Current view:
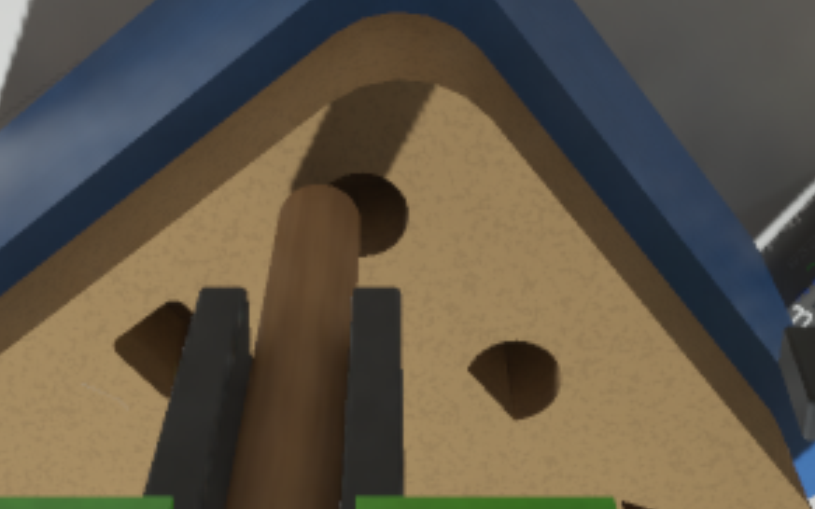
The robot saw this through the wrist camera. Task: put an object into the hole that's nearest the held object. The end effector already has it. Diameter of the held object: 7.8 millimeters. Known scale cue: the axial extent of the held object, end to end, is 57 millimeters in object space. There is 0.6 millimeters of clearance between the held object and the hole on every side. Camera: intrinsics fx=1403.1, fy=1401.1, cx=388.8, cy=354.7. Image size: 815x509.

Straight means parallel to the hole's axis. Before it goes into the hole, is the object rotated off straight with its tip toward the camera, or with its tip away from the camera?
It's rotated with its tip away from the camera.
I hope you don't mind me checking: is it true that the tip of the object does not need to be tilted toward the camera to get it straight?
No
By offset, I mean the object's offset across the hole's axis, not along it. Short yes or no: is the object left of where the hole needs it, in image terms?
Yes
